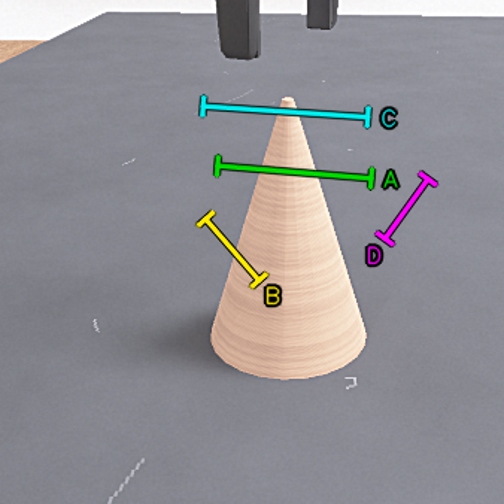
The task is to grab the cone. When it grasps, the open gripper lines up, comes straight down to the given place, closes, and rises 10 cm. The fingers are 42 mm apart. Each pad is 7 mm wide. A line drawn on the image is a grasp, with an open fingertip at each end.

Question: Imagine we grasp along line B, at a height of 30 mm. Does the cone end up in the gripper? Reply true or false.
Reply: false
